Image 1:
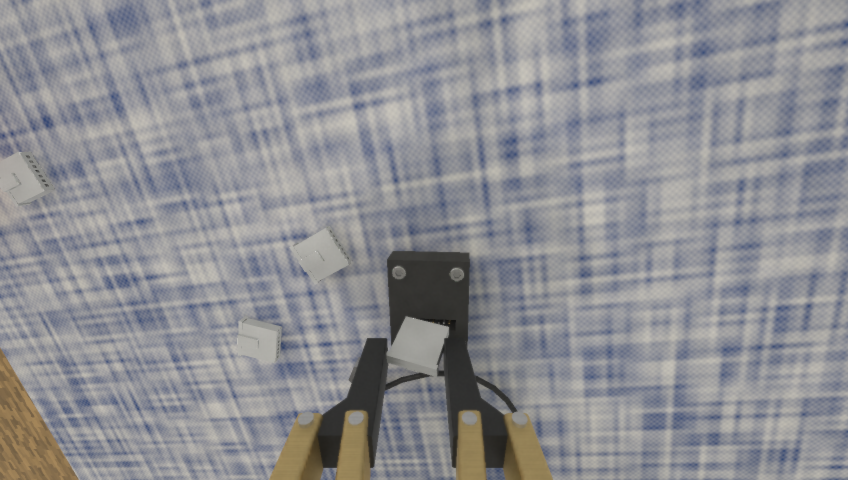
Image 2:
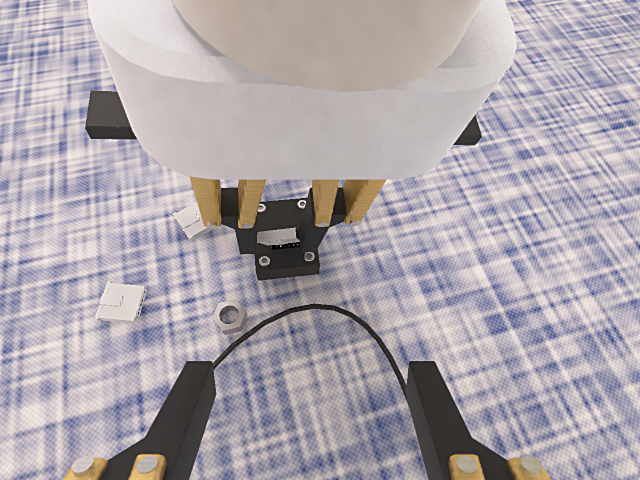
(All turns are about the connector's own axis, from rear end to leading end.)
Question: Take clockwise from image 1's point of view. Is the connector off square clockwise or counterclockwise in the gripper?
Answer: counterclockwise
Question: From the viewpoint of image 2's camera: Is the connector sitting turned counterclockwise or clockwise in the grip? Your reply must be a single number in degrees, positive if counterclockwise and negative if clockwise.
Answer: 3
